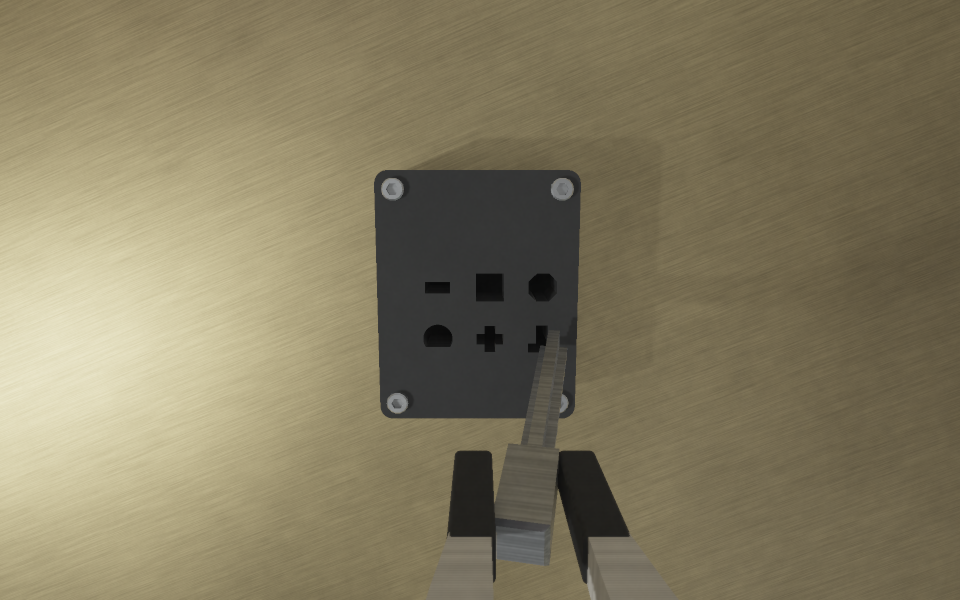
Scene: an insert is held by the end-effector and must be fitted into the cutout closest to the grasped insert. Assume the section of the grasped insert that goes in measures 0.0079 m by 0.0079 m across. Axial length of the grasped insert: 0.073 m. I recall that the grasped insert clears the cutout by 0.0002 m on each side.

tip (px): (554, 341)
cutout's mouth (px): (541, 339)
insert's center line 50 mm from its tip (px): (534, 460)
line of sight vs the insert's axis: 32°
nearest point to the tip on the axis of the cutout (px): (543, 343)
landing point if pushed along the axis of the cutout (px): (551, 336)

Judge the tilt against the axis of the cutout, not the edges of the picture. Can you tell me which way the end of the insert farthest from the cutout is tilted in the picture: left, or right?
Left

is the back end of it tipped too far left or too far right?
left

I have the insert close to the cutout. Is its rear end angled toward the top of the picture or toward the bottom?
Bottom

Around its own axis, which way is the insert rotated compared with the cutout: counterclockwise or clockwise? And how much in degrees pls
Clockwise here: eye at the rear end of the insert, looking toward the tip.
0°

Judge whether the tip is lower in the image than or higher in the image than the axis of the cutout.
higher

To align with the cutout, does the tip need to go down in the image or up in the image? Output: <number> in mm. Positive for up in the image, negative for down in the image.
-0.7
